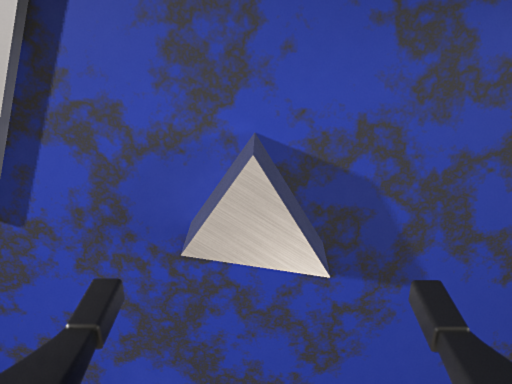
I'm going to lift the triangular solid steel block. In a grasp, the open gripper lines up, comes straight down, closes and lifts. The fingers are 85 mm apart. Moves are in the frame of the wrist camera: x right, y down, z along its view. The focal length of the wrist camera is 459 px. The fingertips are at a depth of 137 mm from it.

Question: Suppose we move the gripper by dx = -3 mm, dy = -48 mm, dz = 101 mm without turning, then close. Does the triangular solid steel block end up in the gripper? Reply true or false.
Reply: false
